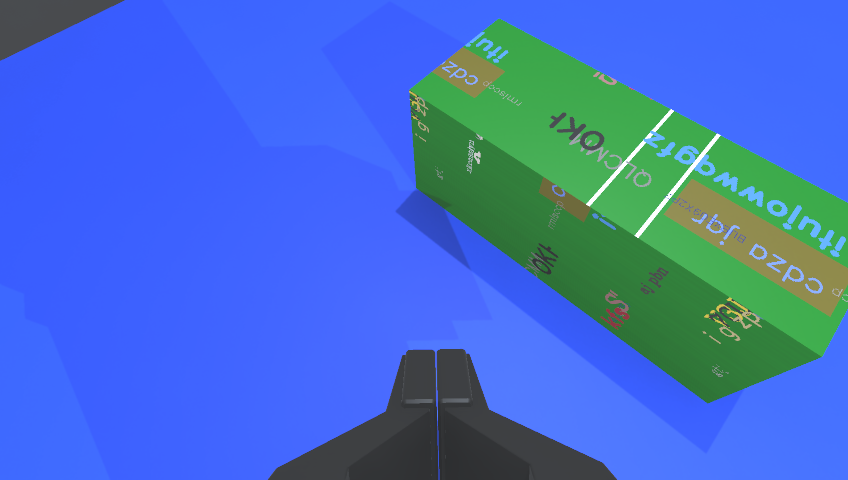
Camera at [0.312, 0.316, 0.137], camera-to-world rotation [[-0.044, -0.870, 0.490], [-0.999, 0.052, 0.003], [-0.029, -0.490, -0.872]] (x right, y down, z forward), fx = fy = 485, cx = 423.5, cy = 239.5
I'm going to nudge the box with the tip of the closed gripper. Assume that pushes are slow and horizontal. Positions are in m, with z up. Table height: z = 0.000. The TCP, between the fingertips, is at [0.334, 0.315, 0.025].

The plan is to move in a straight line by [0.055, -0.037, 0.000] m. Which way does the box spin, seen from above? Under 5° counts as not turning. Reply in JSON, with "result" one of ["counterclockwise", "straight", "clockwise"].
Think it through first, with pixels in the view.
The push goes from [437, 398] to [559, 187].
In the view, it goes mostly up.
The center of mass is at [598, 202]. Projected to the push's height, it's at [601, 197].
The push's line passes left of the center of mass.
Pushing up, left of the center of mass, turns it clockwise.
Answer: {"result": "clockwise"}

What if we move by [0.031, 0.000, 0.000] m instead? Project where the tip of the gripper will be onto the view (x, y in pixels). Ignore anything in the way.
[430, 272]

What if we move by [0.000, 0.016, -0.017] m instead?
[372, 415]

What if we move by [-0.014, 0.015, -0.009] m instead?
[375, 476]
